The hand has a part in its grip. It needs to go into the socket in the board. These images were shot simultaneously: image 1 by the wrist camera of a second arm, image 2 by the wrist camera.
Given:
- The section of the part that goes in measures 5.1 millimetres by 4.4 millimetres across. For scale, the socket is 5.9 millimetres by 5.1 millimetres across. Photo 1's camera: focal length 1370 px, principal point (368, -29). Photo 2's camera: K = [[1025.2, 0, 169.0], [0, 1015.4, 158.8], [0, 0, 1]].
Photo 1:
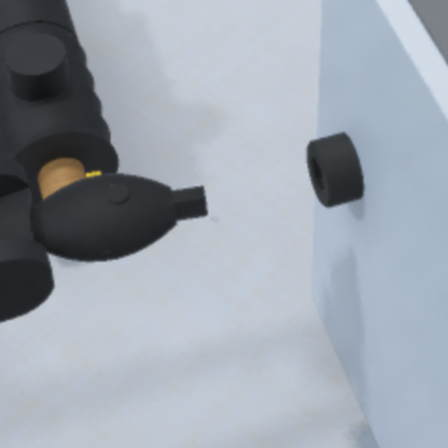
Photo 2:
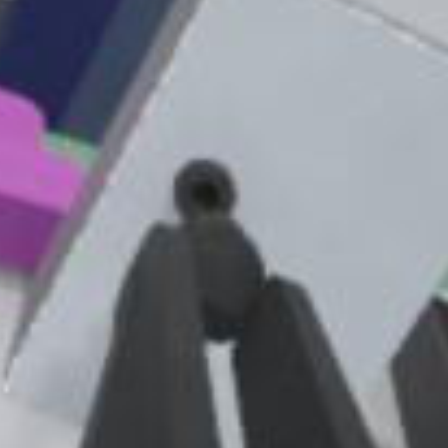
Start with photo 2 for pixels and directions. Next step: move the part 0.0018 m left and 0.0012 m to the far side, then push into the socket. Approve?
No. Tilt the part's tail end 7 deg right and 5 deg to the far side, pivoting on its leading end. Then make that move, and push it straight in.
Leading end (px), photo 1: (205, 200)
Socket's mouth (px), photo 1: (317, 175)
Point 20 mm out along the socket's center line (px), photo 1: (197, 208)
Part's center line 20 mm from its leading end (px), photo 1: (75, 221)
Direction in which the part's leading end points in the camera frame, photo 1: [0.97, -0.12, 0.20]
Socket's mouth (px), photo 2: (205, 197)
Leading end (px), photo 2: (222, 226)
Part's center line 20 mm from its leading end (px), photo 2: (213, 268)
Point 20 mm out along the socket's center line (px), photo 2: (213, 238)
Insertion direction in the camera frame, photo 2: [-0.03, -0.29, 0.96]
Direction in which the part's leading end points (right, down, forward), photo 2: [0.11, -0.23, 0.97]
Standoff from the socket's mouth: 0.0188 m
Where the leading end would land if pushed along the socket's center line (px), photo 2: (214, 189)
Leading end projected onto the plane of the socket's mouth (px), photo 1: (319, 169)

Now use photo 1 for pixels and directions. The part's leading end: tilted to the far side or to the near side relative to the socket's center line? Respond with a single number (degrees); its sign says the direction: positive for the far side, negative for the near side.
-6

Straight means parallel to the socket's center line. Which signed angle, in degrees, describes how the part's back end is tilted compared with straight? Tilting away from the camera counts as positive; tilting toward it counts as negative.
+6°
